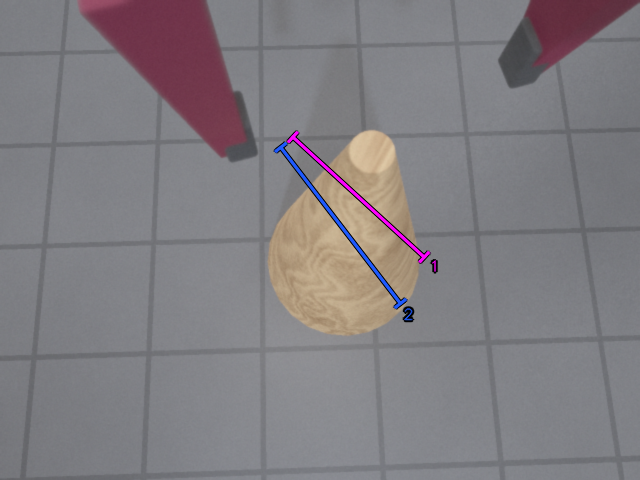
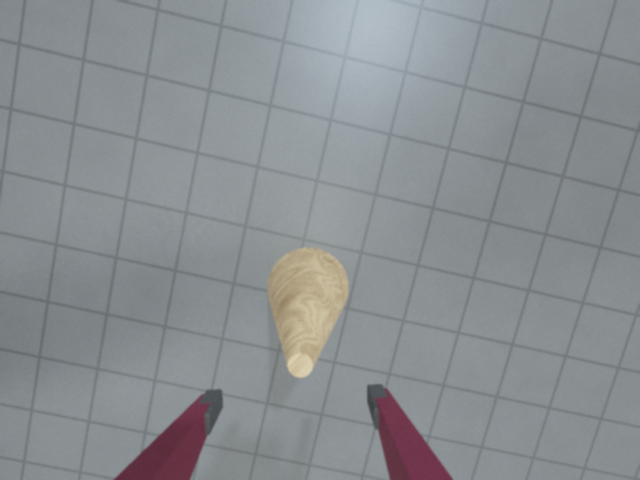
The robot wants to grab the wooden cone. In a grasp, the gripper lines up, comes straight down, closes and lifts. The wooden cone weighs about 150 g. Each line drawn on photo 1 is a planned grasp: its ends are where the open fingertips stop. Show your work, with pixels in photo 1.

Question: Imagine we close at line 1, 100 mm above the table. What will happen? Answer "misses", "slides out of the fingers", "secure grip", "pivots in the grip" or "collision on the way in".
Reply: Open fingertips: (292, 137) and (424, 257)
Way in: clear.
The fingers overlap it by 37 mm from their tips.
Width at the pads: 28 mm
Once gripped, the pads press on it about 15° from head-on.
Weight: about 150 g
Center of mass: (348, 240), 1 mm horizontally from the middle of where it's gripped
The pads can hold that.
Answer: secure grip
